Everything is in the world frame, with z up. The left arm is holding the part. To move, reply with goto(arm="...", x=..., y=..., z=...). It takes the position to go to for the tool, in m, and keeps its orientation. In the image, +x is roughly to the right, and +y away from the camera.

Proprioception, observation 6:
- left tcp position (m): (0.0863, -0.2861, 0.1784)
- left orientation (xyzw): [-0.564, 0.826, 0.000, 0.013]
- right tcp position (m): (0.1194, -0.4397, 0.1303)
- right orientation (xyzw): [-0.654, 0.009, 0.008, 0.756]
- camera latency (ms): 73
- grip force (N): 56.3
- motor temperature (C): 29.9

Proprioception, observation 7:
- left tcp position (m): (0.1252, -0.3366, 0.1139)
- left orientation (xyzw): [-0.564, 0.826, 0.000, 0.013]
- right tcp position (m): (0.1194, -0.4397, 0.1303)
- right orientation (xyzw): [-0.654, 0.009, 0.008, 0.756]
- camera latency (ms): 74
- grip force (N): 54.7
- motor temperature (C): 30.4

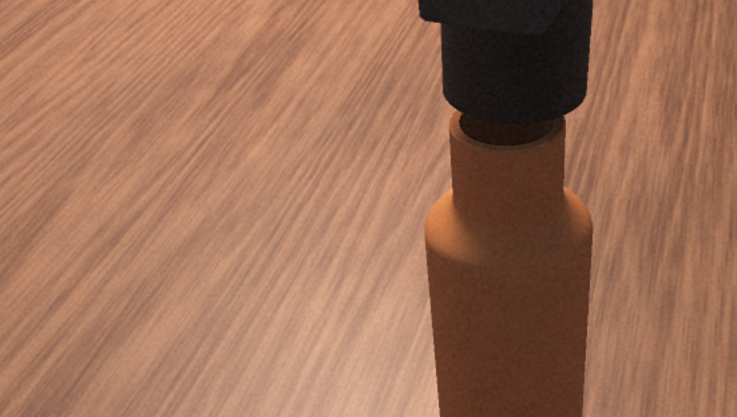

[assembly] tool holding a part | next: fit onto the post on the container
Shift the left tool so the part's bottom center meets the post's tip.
goto(arm="left", x=0.1239, y=-0.3388, z=0.1094)
